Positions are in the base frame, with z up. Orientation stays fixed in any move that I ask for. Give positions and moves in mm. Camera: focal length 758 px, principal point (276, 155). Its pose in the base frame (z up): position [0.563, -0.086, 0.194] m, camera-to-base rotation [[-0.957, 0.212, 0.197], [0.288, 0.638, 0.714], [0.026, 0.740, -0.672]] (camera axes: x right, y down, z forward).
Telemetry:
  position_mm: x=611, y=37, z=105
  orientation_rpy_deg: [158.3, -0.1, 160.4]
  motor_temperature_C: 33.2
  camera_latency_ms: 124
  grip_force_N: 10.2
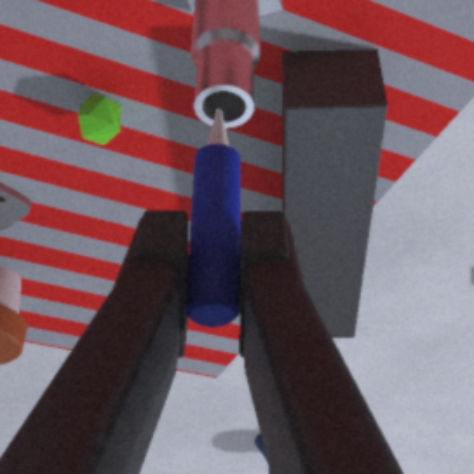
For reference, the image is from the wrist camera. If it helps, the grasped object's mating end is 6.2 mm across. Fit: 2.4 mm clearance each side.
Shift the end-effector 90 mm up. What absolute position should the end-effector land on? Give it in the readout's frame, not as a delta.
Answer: x=611, y=37, z=195

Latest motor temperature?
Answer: 33.2 C
